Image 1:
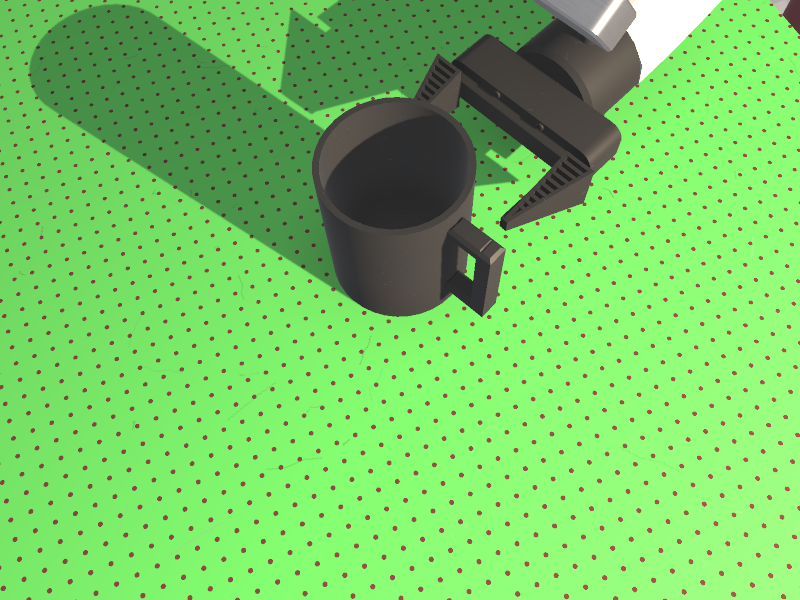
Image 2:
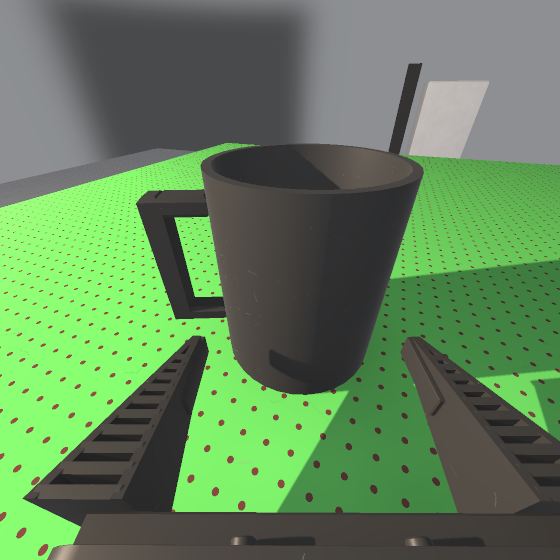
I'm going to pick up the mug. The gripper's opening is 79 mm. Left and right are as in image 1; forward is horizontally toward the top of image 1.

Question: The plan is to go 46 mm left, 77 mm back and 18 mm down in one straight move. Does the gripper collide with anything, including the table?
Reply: Yes.
